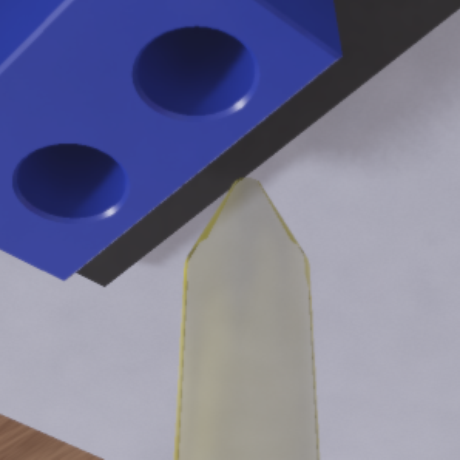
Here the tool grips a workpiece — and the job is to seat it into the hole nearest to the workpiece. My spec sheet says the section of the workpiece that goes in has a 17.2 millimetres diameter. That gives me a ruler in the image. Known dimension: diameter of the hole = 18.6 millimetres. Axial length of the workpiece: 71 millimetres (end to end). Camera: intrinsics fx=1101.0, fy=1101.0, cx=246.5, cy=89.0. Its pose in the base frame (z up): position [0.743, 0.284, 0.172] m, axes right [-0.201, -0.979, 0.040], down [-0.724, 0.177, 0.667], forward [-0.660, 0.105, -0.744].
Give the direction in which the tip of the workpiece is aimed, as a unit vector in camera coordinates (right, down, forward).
[0.00, -0.67, 0.75]
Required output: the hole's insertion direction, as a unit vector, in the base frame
[0.00, 0.00, -1.00]
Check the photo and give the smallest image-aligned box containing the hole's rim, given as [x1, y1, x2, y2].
[136, 29, 255, 118]
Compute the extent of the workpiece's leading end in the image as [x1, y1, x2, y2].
[232, 177, 261, 197]
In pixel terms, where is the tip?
x=246, y=187
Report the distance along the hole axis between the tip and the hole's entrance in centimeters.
1.9 cm
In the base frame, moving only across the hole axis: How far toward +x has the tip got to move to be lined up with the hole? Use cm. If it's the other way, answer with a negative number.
0.6
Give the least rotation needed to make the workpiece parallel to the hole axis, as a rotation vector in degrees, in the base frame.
[2, -1, 0]
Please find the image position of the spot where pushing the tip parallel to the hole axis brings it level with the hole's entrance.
x=242, y=98
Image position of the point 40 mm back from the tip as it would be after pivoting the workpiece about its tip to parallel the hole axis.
x=260, y=432
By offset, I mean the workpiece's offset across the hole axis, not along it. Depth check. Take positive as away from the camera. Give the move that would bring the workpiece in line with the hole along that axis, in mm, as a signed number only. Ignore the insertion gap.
-5
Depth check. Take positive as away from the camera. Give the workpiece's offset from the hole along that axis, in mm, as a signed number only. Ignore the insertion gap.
+5
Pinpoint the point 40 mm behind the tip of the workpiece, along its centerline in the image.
x=246, y=432
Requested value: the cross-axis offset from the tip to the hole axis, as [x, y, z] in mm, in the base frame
[6.4, 6.0, 0.0]
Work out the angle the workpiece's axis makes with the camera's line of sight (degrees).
47°
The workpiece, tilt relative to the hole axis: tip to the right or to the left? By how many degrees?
right, 2°
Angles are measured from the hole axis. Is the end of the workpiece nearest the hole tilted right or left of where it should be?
right
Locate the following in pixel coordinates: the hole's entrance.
x=196, y=75
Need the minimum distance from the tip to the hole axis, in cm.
0.9 cm
